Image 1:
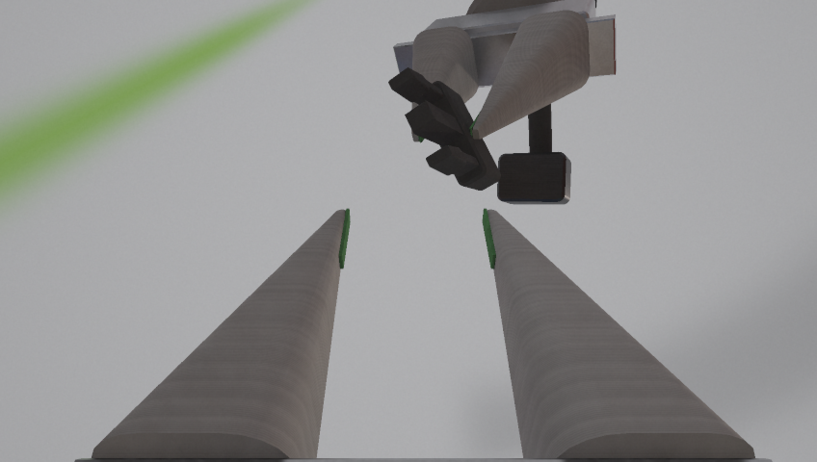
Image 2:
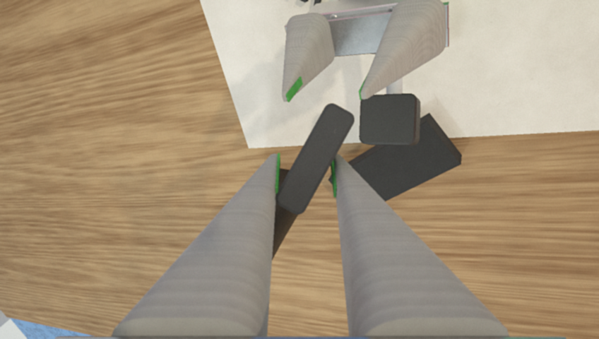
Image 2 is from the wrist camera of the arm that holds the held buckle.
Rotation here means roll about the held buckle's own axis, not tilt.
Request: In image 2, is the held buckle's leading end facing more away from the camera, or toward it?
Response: away
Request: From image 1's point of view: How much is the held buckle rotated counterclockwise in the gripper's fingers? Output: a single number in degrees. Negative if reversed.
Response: 29.1
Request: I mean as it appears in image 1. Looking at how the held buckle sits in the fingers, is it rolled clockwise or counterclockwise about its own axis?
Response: counterclockwise
